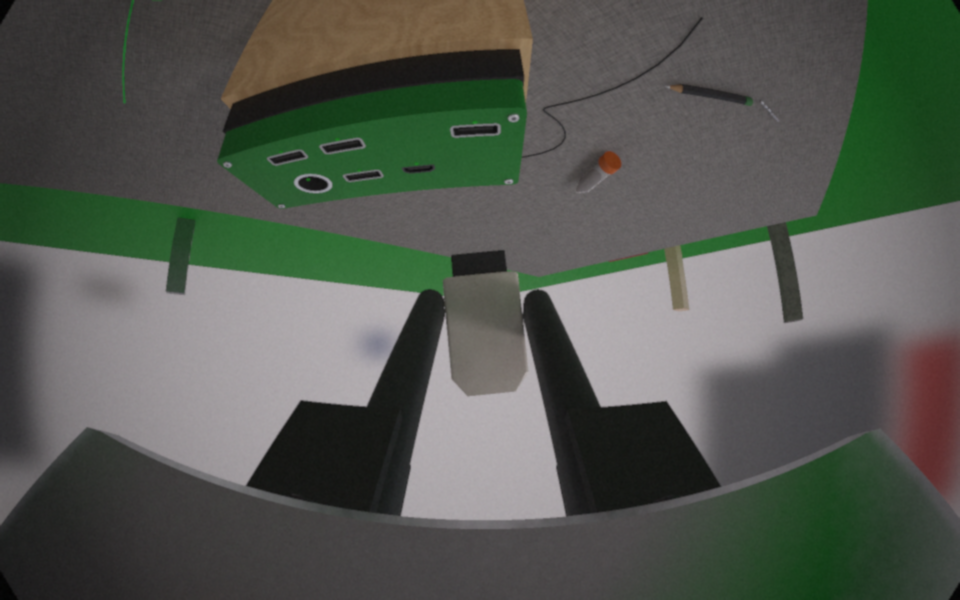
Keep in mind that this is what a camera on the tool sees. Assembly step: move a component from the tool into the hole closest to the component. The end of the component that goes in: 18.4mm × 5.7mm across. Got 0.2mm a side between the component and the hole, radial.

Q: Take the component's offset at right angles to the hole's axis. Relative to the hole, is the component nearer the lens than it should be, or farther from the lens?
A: Nearer
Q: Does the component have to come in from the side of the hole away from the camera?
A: No
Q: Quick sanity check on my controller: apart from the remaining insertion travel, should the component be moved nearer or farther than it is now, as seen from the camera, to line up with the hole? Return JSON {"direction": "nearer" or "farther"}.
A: {"direction": "farther"}
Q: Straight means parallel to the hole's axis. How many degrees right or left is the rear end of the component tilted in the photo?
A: 3° right.
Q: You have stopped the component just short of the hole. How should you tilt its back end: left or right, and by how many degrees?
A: Left, 3°
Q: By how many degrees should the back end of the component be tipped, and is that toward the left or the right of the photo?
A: 3°, toward the left.
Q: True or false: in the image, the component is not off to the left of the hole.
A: False
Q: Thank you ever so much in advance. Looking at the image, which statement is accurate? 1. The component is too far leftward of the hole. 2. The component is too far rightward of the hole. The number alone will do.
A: 1
